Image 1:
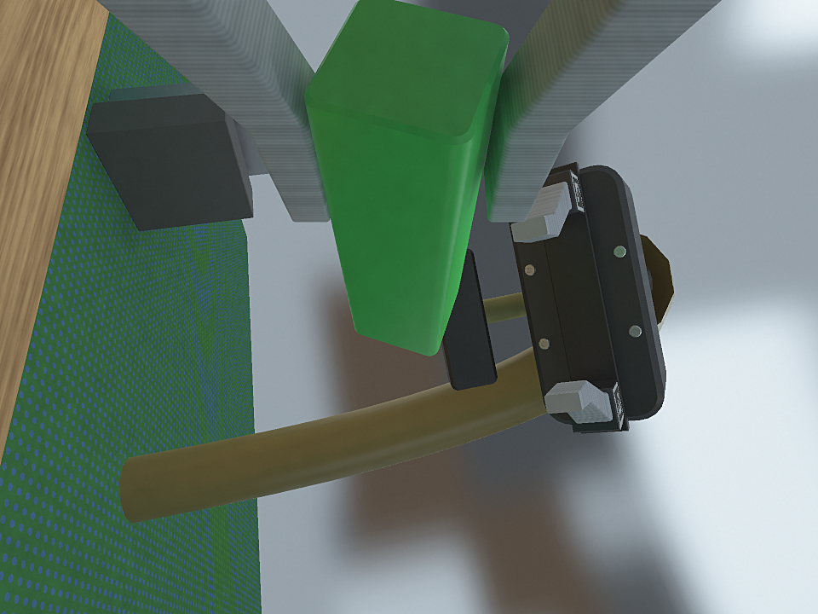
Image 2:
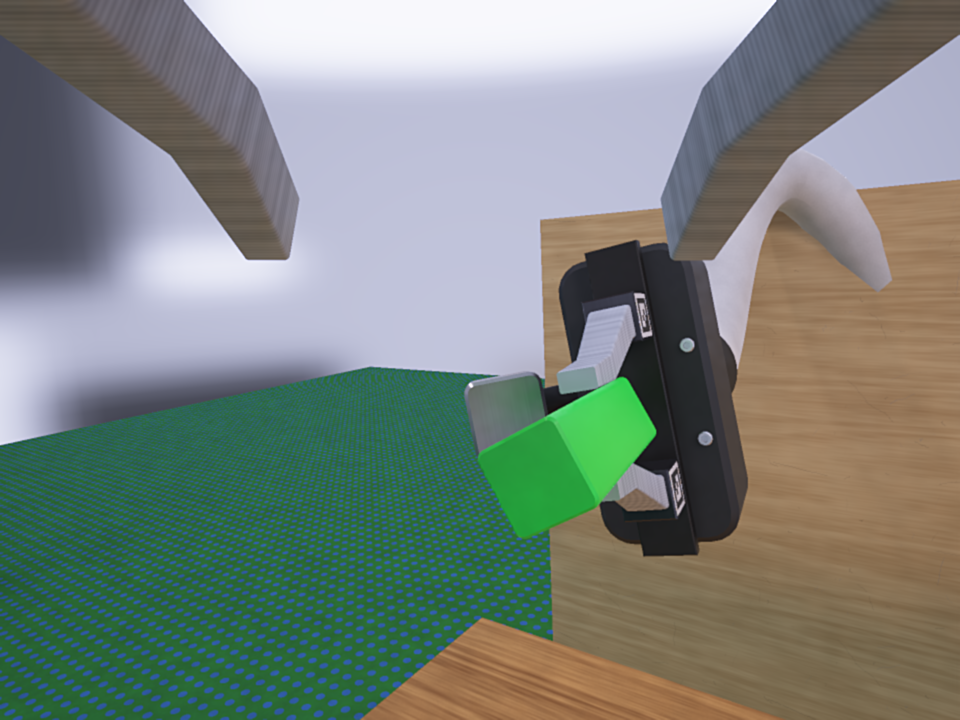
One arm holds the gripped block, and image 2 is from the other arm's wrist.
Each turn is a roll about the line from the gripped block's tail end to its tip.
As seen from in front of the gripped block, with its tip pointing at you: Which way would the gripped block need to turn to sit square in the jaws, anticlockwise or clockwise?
Clockwise

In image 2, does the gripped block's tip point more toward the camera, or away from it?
Toward
